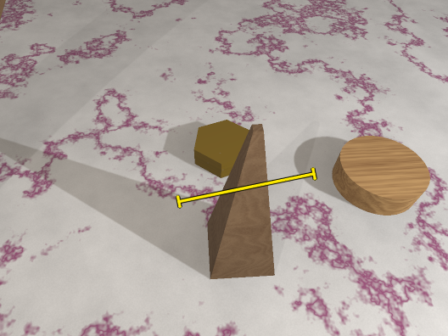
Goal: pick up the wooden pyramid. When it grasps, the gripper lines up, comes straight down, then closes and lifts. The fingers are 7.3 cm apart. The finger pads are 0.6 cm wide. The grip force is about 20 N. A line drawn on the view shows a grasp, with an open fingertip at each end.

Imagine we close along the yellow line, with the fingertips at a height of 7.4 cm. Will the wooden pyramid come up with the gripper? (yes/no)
yes
